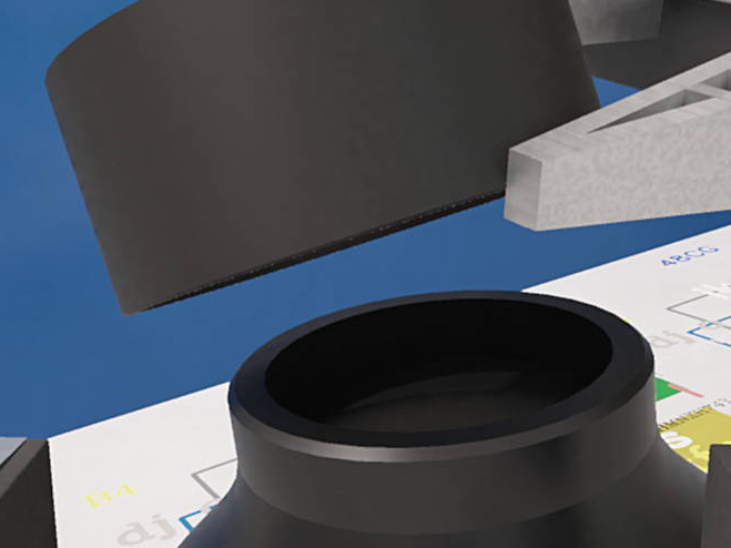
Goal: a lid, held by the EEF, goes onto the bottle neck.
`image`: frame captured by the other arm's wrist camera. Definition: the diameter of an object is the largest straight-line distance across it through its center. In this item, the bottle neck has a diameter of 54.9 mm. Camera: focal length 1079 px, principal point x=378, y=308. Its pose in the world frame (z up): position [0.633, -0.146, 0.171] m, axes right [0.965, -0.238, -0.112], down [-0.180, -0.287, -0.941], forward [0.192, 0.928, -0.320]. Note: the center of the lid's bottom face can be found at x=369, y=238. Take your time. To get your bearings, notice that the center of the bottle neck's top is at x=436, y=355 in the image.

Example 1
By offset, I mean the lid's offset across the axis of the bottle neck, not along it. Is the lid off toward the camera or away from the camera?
toward the camera
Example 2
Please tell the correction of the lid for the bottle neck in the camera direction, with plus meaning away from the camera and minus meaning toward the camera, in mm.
+4.9 mm
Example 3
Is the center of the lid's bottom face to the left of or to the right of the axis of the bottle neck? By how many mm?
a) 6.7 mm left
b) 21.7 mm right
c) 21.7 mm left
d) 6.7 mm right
a
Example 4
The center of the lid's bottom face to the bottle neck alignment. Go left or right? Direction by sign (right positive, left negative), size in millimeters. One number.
6.7
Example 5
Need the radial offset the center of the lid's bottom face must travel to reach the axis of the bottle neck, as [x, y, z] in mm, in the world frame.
[7.6, 3.3, 0.0]
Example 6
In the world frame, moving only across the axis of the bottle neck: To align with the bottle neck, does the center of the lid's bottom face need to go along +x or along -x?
+x
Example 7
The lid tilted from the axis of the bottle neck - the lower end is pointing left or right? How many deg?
11° right
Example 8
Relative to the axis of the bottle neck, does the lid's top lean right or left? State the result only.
left
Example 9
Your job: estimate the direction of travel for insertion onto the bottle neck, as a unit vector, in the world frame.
[0.00, 0.00, -1.00]
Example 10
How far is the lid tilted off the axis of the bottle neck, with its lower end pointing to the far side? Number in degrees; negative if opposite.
-16
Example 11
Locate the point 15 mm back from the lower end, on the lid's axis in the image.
x=330, y=118
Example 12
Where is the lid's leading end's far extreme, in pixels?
x=385, y=236
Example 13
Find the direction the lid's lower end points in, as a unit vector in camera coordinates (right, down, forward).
[0.31, 0.95, 0.05]
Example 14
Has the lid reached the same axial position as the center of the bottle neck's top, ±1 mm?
no
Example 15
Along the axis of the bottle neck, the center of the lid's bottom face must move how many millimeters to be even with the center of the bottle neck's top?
17.9 mm
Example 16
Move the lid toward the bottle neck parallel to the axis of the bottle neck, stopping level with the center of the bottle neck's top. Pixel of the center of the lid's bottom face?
x=385, y=375
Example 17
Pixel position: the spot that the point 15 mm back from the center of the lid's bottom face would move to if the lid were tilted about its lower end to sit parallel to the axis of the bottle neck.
x=354, y=113
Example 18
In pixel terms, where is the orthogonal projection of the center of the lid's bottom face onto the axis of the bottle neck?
x=422, y=222
